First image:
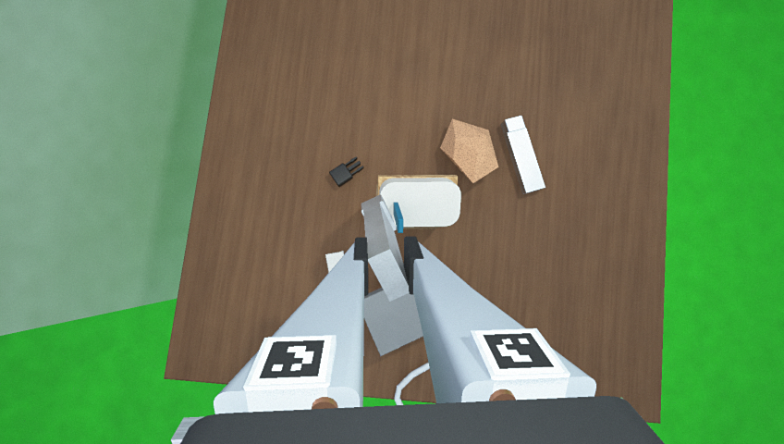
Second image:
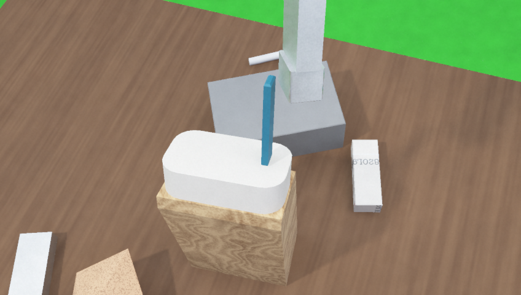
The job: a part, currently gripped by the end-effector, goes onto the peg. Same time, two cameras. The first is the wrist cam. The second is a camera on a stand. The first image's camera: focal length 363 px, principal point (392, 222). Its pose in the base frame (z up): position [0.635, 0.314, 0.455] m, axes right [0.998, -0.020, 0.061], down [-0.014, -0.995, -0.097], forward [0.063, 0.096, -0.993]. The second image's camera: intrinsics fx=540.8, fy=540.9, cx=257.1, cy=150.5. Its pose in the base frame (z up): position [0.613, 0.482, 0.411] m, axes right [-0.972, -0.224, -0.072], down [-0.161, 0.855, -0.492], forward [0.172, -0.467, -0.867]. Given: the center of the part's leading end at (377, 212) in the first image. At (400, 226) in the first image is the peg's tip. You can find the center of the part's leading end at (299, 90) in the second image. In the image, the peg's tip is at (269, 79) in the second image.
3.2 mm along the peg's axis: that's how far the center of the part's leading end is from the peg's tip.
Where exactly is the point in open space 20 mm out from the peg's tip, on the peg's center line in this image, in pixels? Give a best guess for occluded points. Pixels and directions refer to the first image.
(403, 236)
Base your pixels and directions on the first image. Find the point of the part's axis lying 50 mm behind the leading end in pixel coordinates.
(383, 242)
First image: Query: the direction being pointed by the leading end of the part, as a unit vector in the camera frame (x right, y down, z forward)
[-0.10, -0.34, 0.94]
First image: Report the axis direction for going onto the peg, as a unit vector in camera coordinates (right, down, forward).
[-0.06, -0.30, 0.95]
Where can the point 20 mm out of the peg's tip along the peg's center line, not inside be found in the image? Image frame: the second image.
(271, 40)
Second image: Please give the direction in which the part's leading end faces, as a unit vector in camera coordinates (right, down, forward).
[0.00, 0.82, 0.58]
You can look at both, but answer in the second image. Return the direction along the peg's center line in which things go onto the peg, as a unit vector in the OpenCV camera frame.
[-0.02, 0.79, 0.62]
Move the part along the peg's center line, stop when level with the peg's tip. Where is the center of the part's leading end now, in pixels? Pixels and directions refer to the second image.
(299, 96)
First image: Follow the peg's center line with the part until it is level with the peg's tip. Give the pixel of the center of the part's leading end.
(377, 211)
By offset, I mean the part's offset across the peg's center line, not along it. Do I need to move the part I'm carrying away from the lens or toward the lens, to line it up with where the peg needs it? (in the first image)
I need to move it away from the lens.
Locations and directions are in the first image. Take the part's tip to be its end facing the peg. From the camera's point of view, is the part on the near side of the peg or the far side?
The near side.
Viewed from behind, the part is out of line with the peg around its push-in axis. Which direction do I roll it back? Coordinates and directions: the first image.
Clockwise
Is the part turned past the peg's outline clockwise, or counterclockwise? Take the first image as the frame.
counterclockwise
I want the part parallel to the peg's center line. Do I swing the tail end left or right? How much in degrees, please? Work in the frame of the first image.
Left, 1°
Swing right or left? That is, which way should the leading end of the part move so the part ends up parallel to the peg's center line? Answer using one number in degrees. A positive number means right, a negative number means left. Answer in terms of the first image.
+1
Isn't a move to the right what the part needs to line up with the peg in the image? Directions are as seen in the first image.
Yes
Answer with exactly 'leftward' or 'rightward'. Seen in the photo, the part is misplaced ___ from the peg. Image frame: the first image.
leftward
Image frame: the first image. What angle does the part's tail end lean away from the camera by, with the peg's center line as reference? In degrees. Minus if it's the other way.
+3
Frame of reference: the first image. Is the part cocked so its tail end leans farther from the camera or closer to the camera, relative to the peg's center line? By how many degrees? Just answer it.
Farther, 3°
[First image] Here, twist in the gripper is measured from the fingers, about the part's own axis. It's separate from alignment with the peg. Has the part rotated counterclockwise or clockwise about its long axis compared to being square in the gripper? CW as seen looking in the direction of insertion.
Counterclockwise
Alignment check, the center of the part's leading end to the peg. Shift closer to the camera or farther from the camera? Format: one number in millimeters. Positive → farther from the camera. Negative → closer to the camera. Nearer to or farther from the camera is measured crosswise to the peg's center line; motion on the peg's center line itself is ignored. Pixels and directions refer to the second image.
+13
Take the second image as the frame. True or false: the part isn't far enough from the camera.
True
